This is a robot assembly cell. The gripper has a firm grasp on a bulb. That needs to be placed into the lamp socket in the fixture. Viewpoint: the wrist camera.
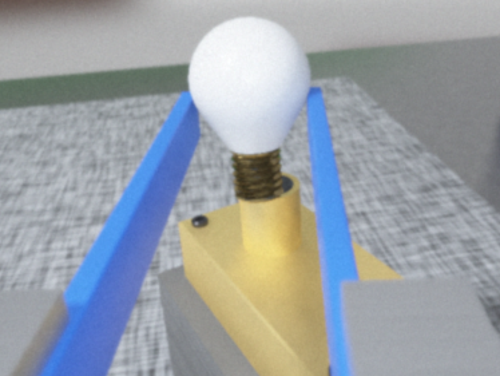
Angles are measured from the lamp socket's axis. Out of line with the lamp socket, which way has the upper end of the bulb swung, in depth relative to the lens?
Away from the lens

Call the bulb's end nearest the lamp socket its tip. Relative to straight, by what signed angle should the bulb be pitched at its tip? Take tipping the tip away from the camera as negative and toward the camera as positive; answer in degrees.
-7.1°

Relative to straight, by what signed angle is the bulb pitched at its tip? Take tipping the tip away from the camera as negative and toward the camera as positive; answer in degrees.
+7.1°

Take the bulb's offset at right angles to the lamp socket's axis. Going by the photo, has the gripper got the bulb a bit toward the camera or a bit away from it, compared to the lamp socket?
A bit toward the camera, 9 mm.

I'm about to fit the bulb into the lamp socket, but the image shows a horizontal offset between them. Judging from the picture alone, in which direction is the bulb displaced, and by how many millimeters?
Left, 3 mm.

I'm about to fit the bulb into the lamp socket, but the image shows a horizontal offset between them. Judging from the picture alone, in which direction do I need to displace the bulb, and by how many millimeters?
Right, 3 mm.

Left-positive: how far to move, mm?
-3 mm
